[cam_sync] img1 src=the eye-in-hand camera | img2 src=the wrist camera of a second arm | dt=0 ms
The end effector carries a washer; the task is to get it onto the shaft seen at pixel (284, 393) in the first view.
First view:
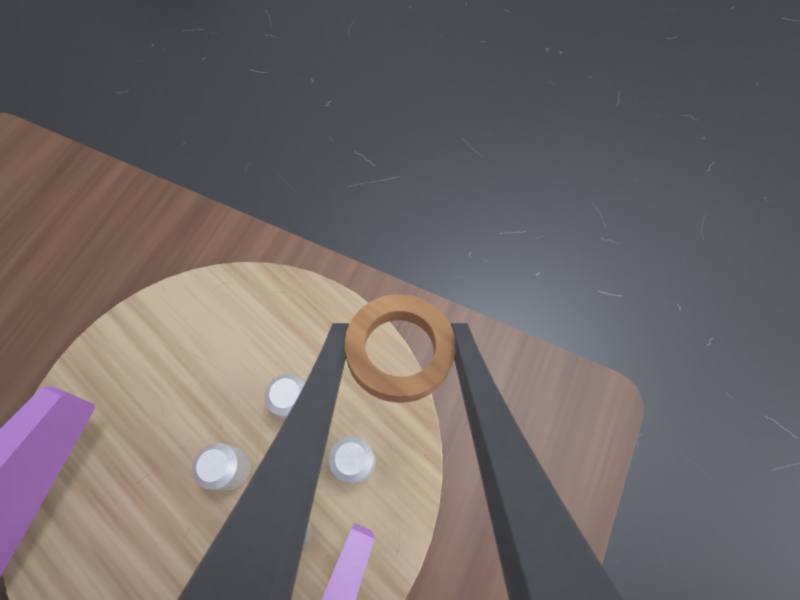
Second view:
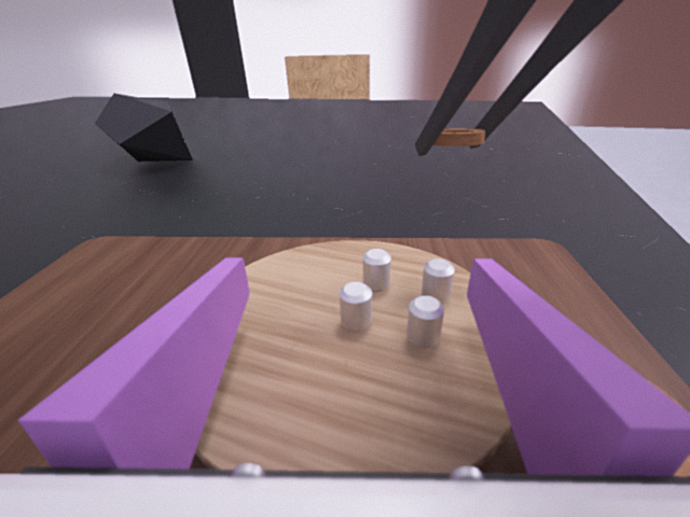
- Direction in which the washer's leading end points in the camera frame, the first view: [-0.05, 0.48, 0.87]
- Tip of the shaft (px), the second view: (376, 253)
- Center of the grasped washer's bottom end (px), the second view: (454, 143)
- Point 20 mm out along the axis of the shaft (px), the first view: (267, 378)
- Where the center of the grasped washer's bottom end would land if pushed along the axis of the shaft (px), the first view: (399, 392)
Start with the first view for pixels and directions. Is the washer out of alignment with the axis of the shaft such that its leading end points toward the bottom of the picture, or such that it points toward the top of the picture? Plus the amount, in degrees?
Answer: 7° down
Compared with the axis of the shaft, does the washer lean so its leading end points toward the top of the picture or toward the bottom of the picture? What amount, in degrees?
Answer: 7° down
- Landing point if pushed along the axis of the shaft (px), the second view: (442, 238)
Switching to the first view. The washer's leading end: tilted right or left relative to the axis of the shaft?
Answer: Left
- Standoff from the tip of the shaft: 45.0 mm
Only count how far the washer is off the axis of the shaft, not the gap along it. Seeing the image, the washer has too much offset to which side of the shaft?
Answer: The right
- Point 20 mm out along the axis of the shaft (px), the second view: (377, 213)
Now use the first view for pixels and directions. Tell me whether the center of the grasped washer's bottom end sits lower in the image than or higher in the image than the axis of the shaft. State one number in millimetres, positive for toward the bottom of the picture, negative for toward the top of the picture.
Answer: -0.3
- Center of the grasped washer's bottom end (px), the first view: (399, 351)
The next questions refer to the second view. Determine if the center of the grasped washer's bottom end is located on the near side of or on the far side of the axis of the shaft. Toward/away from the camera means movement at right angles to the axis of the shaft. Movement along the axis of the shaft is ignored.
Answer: Far side
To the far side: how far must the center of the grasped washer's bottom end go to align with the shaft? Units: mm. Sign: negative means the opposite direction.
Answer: -18.5
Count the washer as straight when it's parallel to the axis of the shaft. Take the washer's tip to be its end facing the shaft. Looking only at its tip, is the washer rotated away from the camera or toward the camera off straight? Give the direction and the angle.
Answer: Toward the camera, 8°
